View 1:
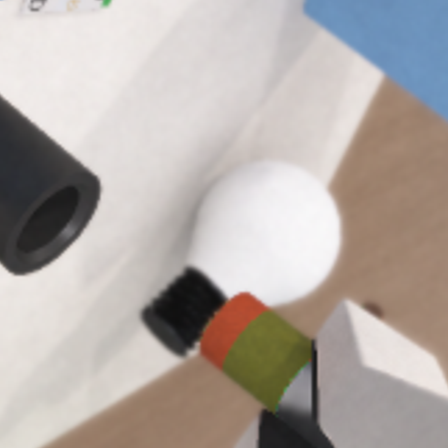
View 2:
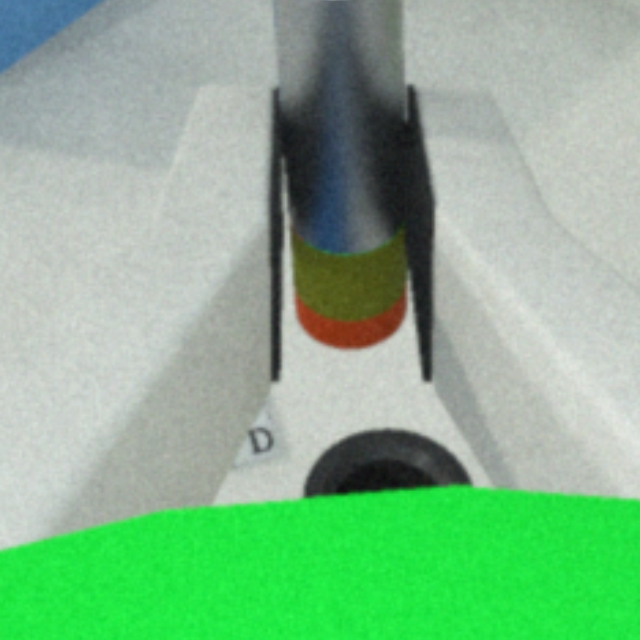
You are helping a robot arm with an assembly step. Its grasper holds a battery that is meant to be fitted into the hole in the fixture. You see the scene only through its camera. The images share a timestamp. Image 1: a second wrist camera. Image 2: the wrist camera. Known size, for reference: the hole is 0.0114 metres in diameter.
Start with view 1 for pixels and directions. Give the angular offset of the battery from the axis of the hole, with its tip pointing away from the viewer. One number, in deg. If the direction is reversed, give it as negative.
1

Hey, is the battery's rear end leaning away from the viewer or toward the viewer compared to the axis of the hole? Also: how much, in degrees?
toward, 1°

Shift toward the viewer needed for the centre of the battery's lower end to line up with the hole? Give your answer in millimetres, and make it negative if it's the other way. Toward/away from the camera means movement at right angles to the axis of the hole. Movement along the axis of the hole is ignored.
2

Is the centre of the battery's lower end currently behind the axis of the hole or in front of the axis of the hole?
behind

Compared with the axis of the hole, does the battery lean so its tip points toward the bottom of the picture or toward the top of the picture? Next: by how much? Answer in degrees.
down, 2°
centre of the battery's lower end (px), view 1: (222, 322)
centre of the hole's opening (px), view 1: (53, 224)
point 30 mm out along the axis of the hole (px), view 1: (213, 363)
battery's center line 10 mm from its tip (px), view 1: (280, 367)
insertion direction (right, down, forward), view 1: [-0.74, -0.61, 0.28]
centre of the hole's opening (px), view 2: (389, 500)
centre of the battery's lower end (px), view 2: (351, 307)
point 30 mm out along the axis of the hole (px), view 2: (397, 310)
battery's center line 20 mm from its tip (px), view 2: (344, 159)
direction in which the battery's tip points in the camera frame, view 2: [0.04, 0.75, 0.65]
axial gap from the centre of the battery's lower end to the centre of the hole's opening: 27 mm
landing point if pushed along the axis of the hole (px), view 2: (347, 475)
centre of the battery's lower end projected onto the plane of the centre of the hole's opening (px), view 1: (81, 200)
